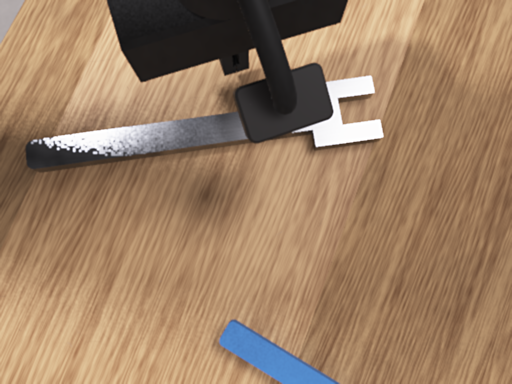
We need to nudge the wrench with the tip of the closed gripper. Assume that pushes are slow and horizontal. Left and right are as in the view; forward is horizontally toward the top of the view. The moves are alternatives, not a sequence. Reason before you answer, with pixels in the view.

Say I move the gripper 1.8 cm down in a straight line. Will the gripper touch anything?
Path of the gripper's tip: (233, 63) to (234, 72)
Height above the table: 2.4 cm to 0.6 cm
Nothing is in the way.
Answer: No

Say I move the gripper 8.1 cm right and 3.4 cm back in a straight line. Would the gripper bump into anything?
Path of the gripper's tip: (233, 63) to (334, 103)
Height above the table: 2.4 cm to 2.4 cm
Nothing is in the way.
Answer: No

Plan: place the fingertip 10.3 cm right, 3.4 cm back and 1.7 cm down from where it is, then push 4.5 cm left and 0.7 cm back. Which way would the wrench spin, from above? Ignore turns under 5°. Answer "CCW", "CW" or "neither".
Center of mass: (220, 130)
Path: (356, 110) to (304, 118)
Looking along the push, its line passes 0.1 cm right of the center of mass.
That leaves almost no lever to turn it.
Answer: neither
